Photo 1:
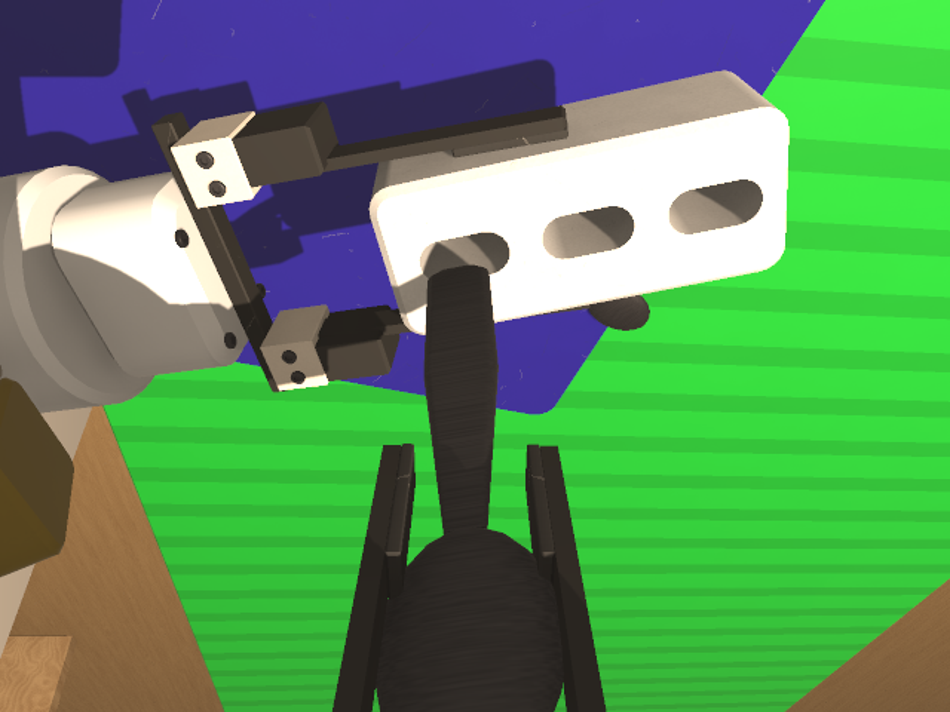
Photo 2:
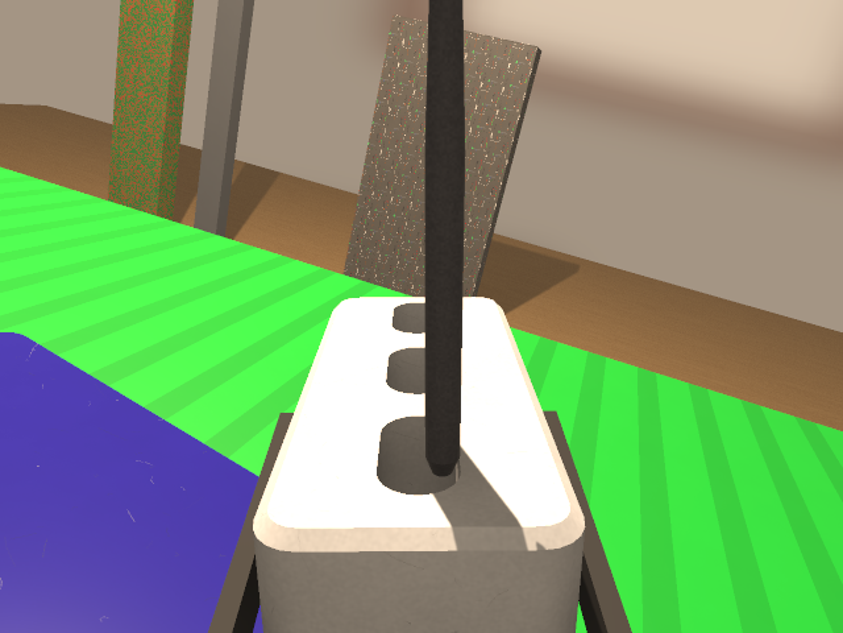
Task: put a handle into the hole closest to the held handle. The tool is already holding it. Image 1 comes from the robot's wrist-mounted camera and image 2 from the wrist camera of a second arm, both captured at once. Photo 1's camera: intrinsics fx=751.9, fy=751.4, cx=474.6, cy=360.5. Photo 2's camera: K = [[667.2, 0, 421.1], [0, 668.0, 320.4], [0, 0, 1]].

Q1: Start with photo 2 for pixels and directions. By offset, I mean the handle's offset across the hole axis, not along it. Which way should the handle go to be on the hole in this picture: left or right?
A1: left

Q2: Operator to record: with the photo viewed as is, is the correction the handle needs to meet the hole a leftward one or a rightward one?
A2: Leftward

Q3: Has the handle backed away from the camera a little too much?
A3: No

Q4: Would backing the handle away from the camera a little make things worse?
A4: No

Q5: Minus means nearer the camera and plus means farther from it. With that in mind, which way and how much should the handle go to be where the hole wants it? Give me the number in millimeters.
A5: +2.5 mm

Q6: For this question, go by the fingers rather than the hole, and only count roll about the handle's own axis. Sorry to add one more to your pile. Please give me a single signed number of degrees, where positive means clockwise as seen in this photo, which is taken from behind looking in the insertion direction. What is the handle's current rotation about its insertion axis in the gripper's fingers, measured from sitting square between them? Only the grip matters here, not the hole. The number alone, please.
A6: -11

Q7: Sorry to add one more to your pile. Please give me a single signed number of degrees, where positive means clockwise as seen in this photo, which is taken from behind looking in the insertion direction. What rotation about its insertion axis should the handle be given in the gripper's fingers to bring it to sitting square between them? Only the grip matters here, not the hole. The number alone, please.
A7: 11

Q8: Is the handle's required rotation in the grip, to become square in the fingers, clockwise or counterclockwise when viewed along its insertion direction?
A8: Clockwise
